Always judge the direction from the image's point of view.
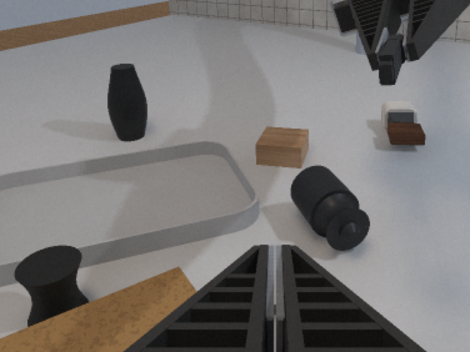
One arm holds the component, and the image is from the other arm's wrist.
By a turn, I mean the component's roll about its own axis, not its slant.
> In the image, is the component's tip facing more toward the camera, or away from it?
toward
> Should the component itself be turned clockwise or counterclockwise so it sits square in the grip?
counterclockwise
